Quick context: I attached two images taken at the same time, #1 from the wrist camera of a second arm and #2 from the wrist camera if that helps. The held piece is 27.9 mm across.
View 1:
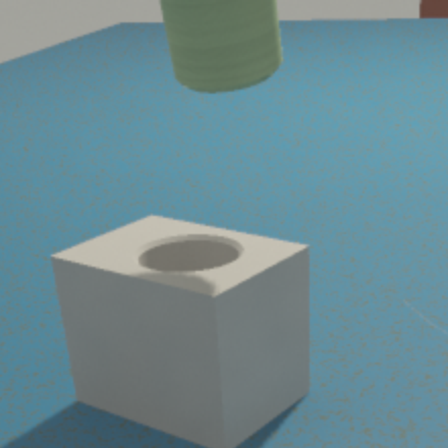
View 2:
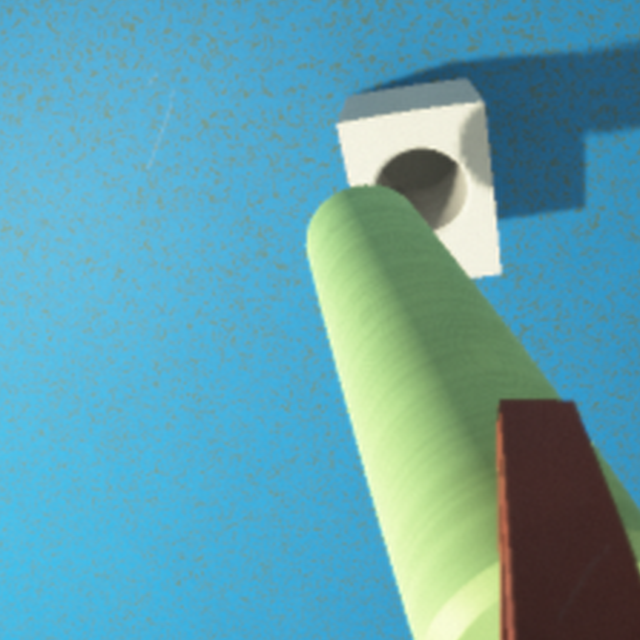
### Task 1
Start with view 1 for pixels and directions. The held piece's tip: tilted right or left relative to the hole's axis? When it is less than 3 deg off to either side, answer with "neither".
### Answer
right
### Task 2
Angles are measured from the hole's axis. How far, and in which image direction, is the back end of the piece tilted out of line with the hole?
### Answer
6° to the left
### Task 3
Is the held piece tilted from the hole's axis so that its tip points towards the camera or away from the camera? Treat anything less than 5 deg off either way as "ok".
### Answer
away
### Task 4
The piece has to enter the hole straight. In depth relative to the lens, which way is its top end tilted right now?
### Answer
Toward the lens
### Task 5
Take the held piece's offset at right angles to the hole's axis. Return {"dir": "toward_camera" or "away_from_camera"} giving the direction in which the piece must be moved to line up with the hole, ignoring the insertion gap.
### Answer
{"dir": "toward_camera"}
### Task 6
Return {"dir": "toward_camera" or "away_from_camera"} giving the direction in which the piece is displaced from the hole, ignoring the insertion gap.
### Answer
{"dir": "away_from_camera"}
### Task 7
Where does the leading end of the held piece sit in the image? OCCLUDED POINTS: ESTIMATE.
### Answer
(229, 74)
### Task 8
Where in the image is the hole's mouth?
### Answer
(188, 252)
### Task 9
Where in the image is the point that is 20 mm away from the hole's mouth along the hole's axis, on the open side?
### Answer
(181, 177)
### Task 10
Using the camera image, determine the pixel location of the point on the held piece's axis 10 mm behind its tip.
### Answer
(223, 32)
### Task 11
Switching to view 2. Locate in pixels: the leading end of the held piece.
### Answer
(363, 237)
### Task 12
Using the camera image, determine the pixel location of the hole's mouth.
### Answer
(421, 192)
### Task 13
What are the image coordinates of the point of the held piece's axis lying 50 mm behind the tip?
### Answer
(409, 328)
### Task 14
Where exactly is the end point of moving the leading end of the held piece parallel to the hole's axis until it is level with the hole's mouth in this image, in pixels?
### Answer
(368, 183)
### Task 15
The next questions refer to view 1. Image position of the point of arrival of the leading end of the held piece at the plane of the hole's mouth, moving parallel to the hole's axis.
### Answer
(238, 239)
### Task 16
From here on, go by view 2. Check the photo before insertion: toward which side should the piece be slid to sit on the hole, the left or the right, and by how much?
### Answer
The right, 16 mm
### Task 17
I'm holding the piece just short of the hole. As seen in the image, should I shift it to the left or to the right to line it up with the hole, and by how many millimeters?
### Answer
To the right, 16 mm
